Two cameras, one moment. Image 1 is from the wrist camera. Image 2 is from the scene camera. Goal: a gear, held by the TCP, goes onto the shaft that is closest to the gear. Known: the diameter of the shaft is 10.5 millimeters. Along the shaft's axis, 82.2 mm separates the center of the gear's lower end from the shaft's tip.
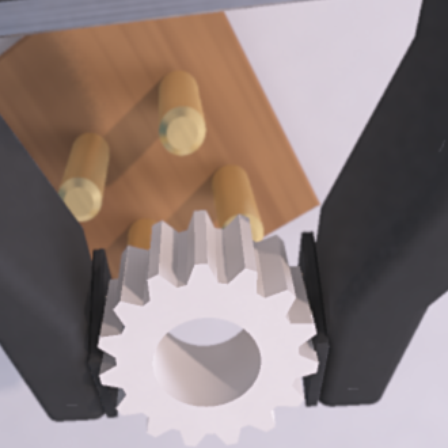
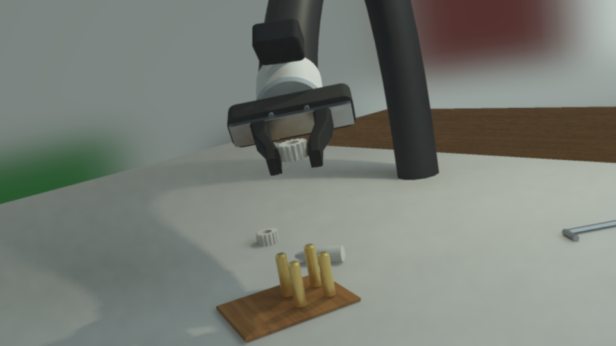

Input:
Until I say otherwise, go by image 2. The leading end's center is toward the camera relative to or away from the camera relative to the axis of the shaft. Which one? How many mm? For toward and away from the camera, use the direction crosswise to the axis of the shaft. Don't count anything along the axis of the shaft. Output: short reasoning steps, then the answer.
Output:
Image 2: leading end at [294, 157], shaft at [308, 244]
Image 1: leading end at [204, 304], shaft at [182, 133]
Let g be the gap along the axis, d the offset away from image 2's camera, and s the offset to the right in image 2
s ≈ 0.7 mm
In image 2 it looks 77.6 mm out along the axis: 0.95 g + 0.32 d = 77.6
In image 1 it looks 21.6 mm out along the axis: 0.26 g - 0.97 d - 0.05 s = 21.6
Solving: g = 81.8 mm, d = -0.4 mm
=> toward, 0.4 mm

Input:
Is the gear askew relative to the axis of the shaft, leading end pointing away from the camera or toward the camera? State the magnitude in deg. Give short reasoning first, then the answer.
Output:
If it were straight, the gear would be seen about 79° from end-on
It's seen about 77° from end-on
Its rear end leans 79 - 77 = 2° toward the camera, so its leading end points away from the camera
=> away, 2°

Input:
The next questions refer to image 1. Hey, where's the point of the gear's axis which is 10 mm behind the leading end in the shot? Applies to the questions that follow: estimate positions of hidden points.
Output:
[206, 346]

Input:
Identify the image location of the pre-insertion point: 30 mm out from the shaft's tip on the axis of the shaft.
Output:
[186, 176]

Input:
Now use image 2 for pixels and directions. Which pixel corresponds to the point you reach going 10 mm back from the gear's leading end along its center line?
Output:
[292, 147]

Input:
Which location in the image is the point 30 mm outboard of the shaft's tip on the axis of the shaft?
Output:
[303, 213]

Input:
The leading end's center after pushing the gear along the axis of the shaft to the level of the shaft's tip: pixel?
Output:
[309, 245]

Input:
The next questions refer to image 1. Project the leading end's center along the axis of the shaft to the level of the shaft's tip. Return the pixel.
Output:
[185, 135]

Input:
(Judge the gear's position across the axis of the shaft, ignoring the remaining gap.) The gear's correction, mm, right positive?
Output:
-0.8 mm
